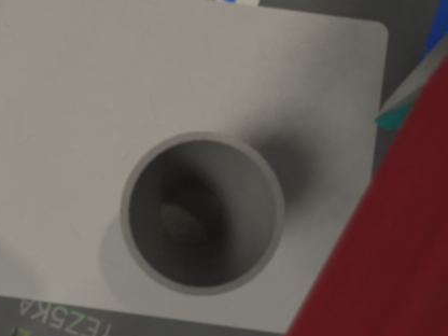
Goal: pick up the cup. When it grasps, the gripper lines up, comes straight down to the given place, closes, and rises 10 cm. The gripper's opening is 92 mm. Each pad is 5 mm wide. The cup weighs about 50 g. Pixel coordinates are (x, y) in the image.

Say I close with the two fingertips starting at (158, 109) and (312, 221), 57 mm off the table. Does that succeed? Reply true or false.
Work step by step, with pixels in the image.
Way in: clear.
The fingers overlap it by 25 mm from their tips.
They meet a corner or a slope.
That's too steep for friction to hold.
Answer: false
